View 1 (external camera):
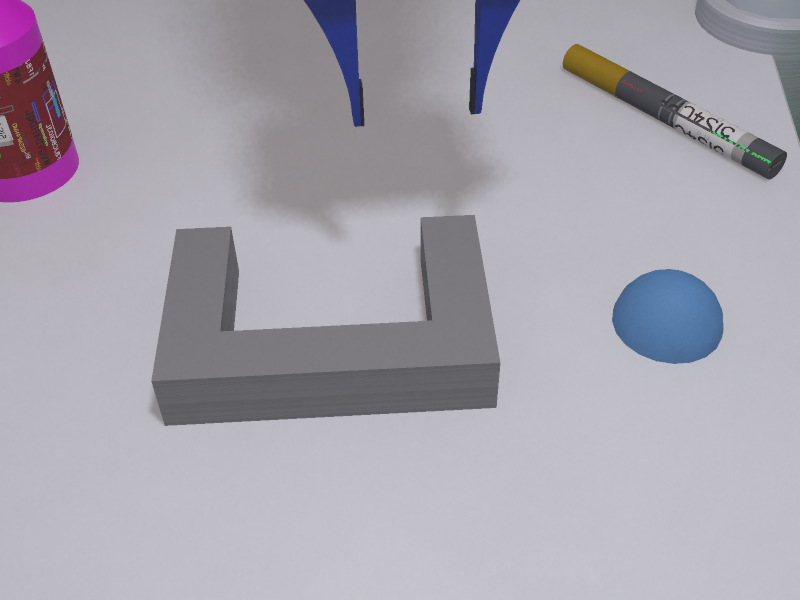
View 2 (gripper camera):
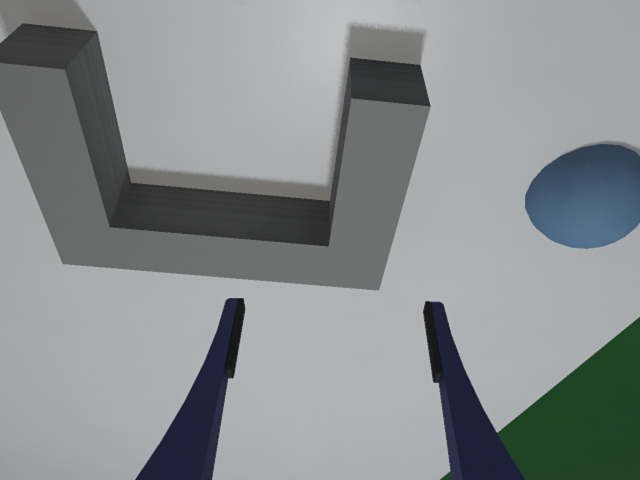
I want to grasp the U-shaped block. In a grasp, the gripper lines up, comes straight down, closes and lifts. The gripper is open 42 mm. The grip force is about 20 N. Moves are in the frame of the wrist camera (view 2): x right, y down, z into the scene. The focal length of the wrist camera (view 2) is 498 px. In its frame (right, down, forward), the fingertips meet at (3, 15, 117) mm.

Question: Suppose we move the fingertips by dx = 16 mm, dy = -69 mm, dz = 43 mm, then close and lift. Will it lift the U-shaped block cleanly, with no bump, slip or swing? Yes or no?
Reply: No
